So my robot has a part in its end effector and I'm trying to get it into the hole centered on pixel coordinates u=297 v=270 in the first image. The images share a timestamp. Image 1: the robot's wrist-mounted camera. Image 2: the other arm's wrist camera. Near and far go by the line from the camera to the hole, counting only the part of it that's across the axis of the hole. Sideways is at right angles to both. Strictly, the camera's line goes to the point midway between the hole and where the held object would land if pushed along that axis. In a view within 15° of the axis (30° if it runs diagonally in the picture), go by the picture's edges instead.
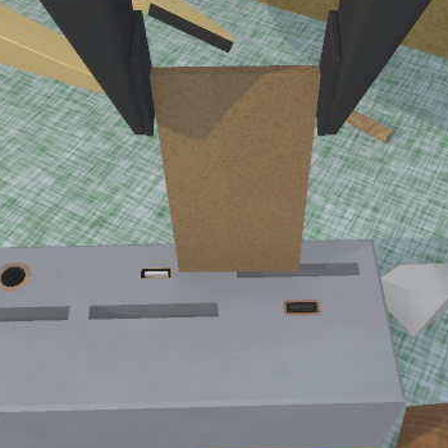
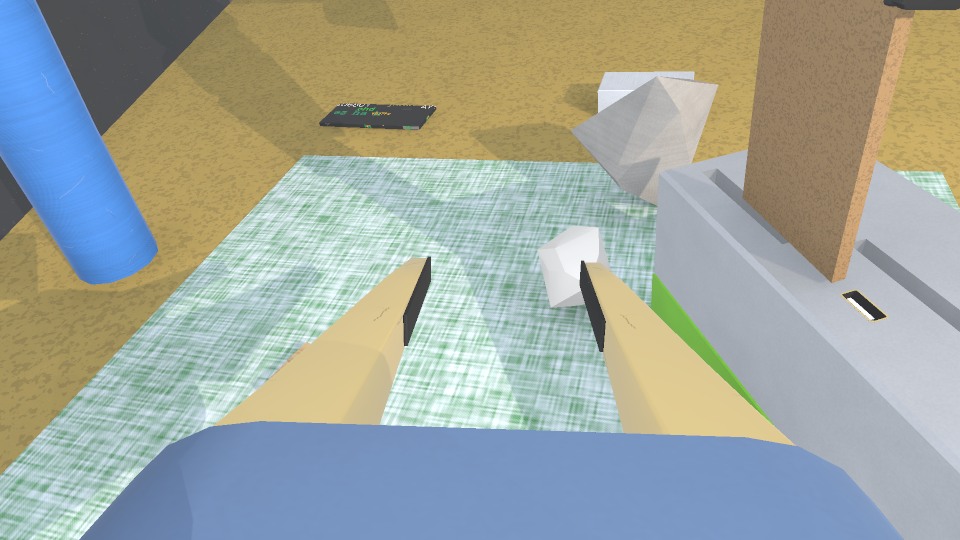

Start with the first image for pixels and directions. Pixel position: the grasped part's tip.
[238, 267]
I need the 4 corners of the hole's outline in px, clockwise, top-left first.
[236, 265], [357, 262], [360, 275], [236, 278]
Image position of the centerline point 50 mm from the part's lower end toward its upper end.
[237, 180]
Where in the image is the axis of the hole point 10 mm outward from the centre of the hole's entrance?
[299, 256]
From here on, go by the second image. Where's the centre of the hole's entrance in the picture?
[746, 202]
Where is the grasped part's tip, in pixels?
[789, 235]
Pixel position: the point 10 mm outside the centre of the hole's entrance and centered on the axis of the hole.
[750, 178]
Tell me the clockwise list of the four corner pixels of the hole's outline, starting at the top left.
[701, 172], [716, 168], [800, 239], [782, 244]
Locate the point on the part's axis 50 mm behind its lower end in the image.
[814, 91]
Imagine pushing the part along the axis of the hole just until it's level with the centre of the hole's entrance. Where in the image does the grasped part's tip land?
[788, 240]
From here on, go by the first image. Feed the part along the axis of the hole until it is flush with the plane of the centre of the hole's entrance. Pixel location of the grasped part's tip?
[238, 270]
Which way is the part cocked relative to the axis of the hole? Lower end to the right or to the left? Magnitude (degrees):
right, 1 degree
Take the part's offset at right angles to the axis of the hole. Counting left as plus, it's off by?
24.5 mm
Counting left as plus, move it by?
-24.5 mm
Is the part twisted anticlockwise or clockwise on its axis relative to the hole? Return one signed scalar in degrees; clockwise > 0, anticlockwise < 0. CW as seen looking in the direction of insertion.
2
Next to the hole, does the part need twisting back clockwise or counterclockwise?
counterclockwise
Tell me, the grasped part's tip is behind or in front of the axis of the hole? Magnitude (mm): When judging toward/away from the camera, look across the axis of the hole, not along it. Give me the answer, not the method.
in front, 2.5 mm
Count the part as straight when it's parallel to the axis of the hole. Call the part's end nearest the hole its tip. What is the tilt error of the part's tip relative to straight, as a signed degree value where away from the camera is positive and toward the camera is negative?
-2°
